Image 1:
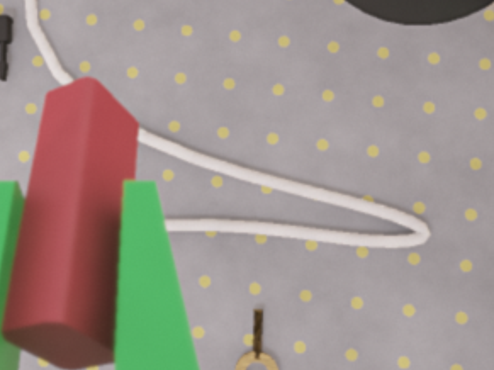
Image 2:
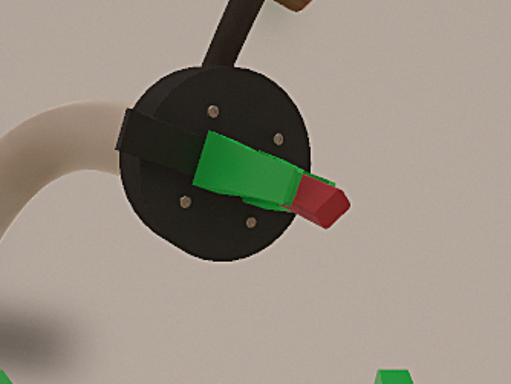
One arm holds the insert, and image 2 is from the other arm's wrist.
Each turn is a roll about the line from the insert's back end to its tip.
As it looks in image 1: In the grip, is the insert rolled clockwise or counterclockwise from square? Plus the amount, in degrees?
counterclockwise, 31°

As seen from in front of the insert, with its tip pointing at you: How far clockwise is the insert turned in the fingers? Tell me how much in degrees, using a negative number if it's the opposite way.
31

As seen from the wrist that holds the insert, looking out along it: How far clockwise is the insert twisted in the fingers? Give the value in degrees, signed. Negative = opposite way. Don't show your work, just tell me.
-31
